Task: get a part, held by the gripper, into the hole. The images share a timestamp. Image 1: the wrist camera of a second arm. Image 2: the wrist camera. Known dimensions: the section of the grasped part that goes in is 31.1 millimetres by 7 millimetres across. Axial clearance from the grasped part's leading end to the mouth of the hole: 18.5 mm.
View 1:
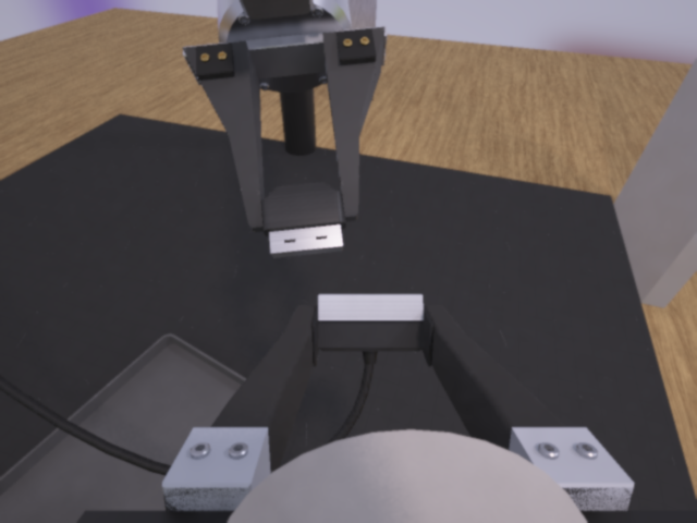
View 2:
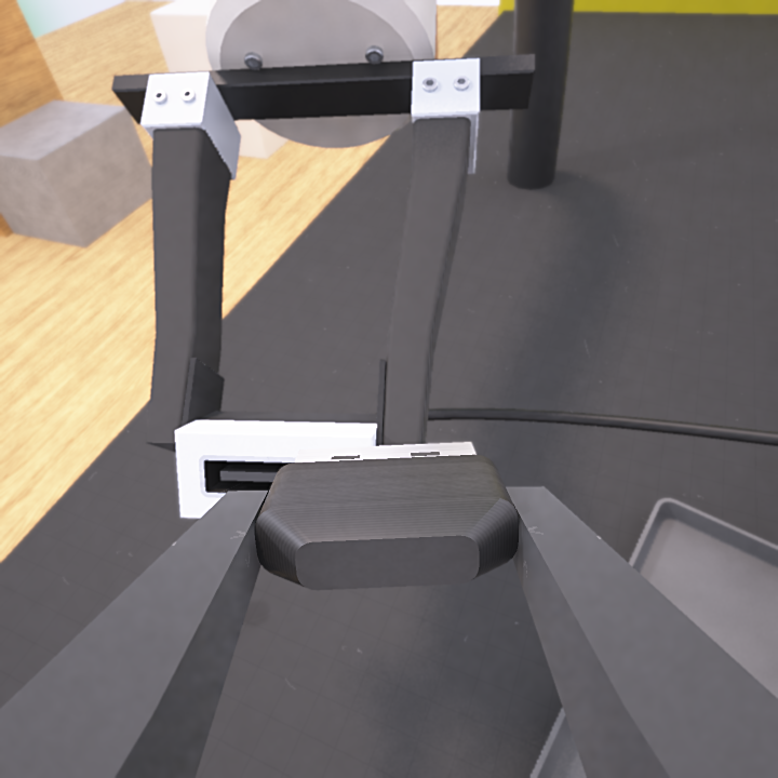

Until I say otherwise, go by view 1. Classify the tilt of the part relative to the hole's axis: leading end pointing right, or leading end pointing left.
right
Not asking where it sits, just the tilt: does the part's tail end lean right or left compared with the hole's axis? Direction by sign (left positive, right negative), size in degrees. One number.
+7
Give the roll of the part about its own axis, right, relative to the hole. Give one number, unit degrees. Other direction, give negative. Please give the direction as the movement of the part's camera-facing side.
+2
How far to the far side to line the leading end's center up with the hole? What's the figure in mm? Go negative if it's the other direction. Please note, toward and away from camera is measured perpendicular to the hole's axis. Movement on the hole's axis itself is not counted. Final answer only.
+9.4
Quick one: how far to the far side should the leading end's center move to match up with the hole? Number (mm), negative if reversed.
+9.4
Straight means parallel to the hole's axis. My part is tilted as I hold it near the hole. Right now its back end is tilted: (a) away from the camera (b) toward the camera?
a
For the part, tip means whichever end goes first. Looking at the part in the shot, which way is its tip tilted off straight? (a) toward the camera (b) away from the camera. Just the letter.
a
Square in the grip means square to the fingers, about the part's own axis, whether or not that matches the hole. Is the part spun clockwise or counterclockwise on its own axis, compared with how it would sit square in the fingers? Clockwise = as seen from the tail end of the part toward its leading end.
counterclockwise
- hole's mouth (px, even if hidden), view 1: x=369, y=296
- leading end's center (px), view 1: x=307, y=252
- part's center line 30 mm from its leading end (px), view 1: x=301, y=190
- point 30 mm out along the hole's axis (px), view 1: x=368, y=232
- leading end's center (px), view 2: x=386, y=463
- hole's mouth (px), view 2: x=273, y=478
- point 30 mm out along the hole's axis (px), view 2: x=217, y=535
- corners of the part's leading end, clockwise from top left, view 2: x=298, y=449, x=471, y=441, x=471, y=476, x=302, y=484
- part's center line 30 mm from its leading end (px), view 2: x=387, y=557
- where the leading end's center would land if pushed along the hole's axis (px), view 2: x=396, y=437
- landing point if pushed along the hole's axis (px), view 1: x=306, y=294
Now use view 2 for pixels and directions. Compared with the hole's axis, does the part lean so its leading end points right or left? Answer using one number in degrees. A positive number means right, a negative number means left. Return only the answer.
-7
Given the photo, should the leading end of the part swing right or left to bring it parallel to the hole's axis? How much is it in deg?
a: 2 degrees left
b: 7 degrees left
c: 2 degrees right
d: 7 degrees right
d
